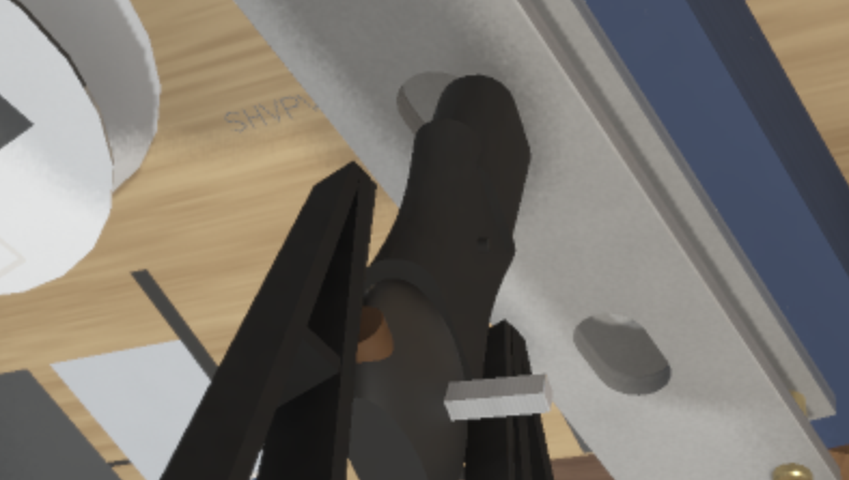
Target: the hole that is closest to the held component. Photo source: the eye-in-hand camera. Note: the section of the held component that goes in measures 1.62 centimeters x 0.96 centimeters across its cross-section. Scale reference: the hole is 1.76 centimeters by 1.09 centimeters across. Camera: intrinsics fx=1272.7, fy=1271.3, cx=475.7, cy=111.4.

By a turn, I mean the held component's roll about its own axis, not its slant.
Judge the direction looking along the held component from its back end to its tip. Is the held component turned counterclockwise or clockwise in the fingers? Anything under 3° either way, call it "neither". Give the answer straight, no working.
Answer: clockwise

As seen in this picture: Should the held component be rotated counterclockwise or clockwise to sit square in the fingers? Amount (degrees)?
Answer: 20° counterclockwise

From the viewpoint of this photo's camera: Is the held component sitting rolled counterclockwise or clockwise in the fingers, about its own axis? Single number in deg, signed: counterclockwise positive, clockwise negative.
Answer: -20
